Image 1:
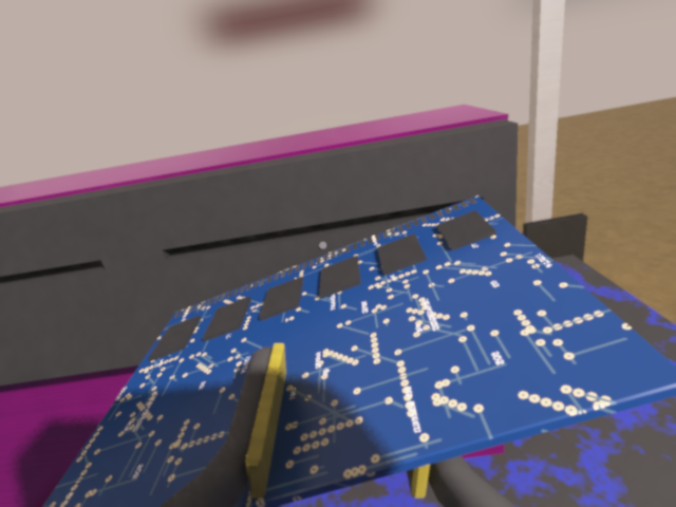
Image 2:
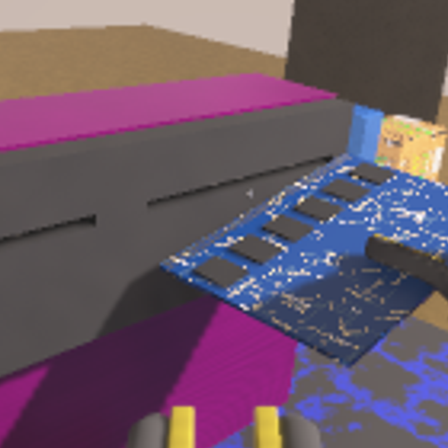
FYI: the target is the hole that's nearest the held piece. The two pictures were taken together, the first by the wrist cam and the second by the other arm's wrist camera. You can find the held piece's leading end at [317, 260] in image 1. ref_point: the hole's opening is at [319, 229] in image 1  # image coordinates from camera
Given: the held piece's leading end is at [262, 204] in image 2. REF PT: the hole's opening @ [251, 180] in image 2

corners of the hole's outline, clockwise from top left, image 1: [163, 249], [481, 197], [481, 209], [167, 260]
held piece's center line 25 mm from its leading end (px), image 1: [311, 313]
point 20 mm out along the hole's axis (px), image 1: [317, 262]
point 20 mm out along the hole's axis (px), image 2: [303, 199]
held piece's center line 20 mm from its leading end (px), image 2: [314, 225]
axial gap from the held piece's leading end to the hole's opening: 0.0063 m
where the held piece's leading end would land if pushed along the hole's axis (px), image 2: [246, 198]
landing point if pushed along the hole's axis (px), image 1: [318, 250]
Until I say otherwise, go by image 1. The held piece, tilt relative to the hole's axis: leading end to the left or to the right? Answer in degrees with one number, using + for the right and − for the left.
1
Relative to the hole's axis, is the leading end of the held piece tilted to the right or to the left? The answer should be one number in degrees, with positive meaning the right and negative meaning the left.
1
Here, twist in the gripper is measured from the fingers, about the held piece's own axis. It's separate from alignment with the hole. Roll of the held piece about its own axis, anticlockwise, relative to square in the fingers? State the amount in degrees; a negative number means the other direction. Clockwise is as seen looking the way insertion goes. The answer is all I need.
23
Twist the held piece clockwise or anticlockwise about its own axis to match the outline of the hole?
clockwise
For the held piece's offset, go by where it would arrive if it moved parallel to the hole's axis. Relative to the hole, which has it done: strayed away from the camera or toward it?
away
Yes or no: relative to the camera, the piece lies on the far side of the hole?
Yes
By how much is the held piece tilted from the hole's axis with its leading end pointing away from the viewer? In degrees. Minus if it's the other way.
0
